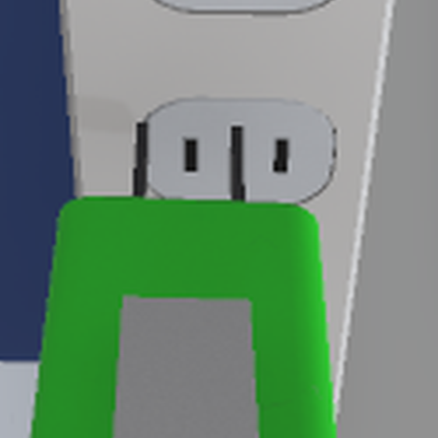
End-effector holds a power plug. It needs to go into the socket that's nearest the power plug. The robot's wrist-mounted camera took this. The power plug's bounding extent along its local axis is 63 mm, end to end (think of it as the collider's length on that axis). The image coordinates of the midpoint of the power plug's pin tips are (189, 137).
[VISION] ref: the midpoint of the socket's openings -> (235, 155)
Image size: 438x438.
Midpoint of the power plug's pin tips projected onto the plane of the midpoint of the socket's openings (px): (189, 127)
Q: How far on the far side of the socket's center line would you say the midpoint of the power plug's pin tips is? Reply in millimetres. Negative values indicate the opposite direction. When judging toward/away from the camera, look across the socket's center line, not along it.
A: -5.5
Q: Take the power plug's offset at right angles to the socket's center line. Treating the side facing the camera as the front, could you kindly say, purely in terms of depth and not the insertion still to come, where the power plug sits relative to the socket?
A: In front of it
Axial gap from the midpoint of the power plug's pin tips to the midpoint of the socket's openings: 1.9 mm
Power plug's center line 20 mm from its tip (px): (186, 264)
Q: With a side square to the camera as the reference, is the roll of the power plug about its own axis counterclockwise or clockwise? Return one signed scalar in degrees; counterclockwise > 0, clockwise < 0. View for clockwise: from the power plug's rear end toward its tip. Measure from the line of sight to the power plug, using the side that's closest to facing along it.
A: 0
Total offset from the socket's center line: 8.4 mm
